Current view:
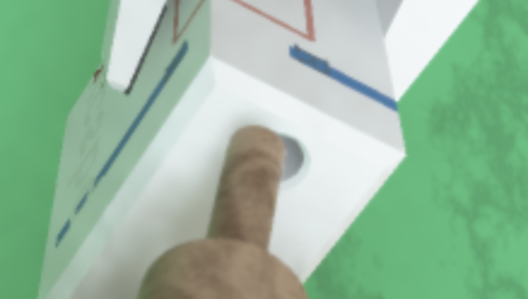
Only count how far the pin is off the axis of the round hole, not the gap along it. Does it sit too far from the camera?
No.
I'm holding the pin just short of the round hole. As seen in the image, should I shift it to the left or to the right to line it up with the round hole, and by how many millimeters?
To the right, 2.3 mm
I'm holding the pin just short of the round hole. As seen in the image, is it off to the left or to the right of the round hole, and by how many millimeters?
To the left, 2.3 mm
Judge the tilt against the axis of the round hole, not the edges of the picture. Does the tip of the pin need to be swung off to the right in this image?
No.
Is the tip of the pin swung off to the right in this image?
Yes.
